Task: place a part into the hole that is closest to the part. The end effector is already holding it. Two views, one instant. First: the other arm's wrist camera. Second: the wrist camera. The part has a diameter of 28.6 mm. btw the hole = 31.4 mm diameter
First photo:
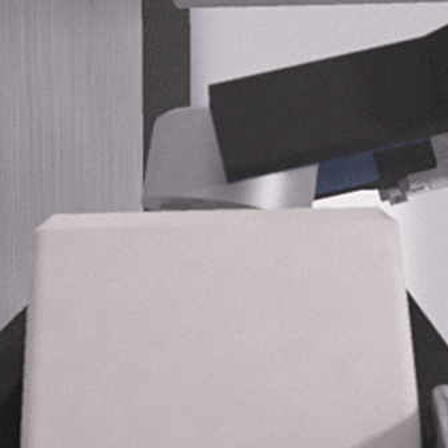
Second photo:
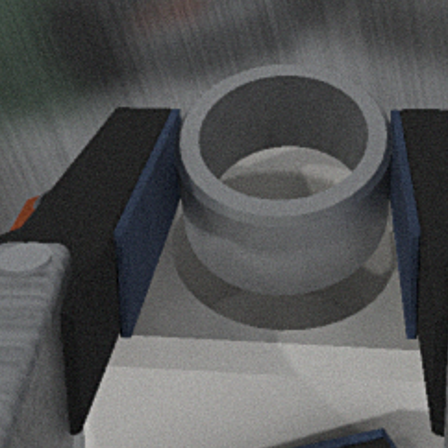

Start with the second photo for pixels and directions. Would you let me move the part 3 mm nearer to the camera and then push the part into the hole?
No. Tilt the part's back end 4° to the right and 10° further from the camera, pivoting on its leading end. Then make that move, and guide it straight in.
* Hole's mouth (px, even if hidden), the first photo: [241, 240]
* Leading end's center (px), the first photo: [225, 216]
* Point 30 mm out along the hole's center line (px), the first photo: [235, 75]
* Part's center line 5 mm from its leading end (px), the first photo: [230, 188]
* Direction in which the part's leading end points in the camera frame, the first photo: [-0.14, 0.97, -0.18]
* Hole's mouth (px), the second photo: [285, 240]
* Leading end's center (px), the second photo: [287, 205]
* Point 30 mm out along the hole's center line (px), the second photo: [299, 57]
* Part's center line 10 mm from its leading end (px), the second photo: [284, 156]
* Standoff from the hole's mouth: 4 mm
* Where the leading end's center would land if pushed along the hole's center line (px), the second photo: [285, 227]
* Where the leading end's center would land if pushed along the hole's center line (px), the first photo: [226, 240]
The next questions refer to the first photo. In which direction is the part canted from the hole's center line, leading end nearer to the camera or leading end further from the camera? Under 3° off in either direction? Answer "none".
Further
